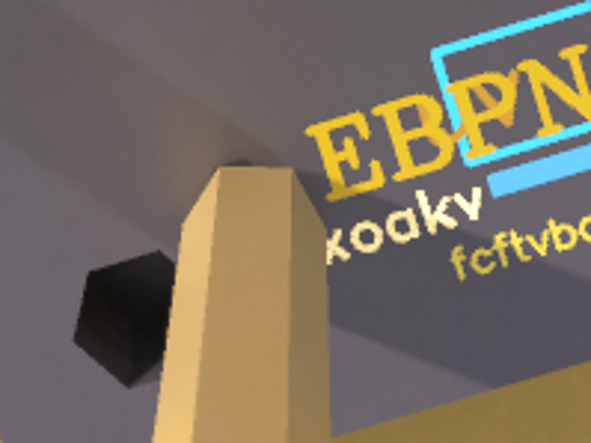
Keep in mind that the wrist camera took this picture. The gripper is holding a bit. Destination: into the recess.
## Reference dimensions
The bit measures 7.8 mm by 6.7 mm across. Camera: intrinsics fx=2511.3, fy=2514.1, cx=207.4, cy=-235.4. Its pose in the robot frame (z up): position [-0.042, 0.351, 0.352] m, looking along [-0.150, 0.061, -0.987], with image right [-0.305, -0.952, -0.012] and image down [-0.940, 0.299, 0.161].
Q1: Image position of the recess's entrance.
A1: [143, 320]
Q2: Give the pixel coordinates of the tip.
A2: [254, 223]
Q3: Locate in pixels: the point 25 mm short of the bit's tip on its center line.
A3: [243, 419]
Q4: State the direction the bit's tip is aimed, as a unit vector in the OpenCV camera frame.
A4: [0.04, -0.17, 0.98]
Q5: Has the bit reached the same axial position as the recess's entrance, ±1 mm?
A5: Yes
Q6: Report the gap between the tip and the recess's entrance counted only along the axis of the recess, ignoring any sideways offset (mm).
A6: 0 mm
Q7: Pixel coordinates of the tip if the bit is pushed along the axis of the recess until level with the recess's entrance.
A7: [254, 221]
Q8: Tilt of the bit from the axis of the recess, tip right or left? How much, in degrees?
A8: Right, 1°
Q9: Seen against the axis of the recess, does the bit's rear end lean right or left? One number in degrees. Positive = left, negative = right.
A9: 1
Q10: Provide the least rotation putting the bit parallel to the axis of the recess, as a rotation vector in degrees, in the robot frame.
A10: [2, 0, 0]
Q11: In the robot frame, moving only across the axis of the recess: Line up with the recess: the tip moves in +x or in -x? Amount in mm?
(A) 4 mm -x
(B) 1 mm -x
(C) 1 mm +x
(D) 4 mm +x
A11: A
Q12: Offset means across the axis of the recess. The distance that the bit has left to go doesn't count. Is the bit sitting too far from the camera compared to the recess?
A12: No
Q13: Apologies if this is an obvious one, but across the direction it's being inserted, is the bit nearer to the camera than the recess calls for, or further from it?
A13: nearer
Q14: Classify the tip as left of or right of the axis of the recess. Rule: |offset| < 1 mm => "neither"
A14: Right
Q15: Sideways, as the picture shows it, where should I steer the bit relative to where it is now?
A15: Further left
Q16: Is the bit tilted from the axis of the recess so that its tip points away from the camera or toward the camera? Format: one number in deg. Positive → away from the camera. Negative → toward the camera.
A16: -1
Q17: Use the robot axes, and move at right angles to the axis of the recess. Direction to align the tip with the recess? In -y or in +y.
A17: +y
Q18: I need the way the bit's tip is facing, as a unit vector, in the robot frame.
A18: [0.00, -0.03, -1.00]
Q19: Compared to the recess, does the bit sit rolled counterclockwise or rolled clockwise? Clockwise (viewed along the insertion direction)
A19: Clockwise
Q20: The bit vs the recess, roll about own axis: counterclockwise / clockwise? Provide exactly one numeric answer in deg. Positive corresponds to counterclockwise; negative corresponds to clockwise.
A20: -19
